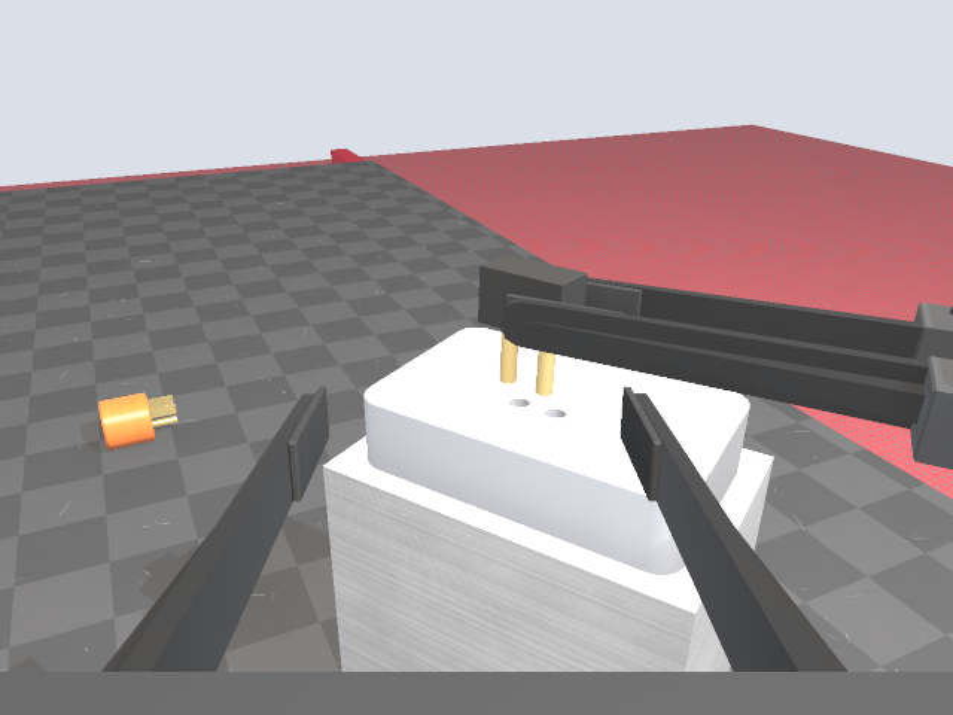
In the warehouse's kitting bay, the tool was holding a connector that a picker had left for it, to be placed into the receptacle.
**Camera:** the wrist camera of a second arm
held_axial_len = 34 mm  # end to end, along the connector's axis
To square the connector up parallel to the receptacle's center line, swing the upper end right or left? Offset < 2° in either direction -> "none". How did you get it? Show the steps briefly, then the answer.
Tip at (525, 386)
30 mm back along its center line: (532, 283)
If it were straight, that would be at (529, 284)
The difference has a component of 2.3 px right
At about 3.81 px/mm, that's 2.3 / 3.81 = 0.6 mm
Its upper end leans asin(0.6 / 30) = 1° that way, so its tip points left
So: none
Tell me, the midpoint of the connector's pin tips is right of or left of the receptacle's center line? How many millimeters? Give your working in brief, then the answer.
Tip at (525, 386), receptacle at (537, 406)
Gap along the axis ≈ 11.3 mm
Pushed straight in, it lands at (524, 420)
Its miss has a component of 12.3 px left
Scale that way ≈ 3.45 px/mm
Offset = 12.3 / 3.45 = 3.6 mm
So: 3.6 mm left
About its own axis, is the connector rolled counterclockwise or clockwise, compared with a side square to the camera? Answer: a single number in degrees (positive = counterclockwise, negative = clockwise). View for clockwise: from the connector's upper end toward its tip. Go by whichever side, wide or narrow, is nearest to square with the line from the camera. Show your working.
Across its tip, its midline runs from (501, 377) to (551, 394)
Square to the camera, that would run from (496, 384) to (555, 387)
So it's rolled about 31° clockwise
So: -31
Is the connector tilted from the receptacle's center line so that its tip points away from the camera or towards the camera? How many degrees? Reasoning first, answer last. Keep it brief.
If it were straight, the connector would be seen about 62° from end-on
It's seen about 64° from end-on
Its upper end leans 64 - 62 = 2° away from the camera, so its tip points towards the camera
So: 2° towards
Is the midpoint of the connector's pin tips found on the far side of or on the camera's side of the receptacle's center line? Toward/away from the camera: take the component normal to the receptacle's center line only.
camera's side
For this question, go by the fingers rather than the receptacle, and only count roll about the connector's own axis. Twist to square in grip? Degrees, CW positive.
-11°
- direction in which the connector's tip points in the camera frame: [-0.03, 0.91, 0.41]
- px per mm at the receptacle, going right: 3.4
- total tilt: 2°
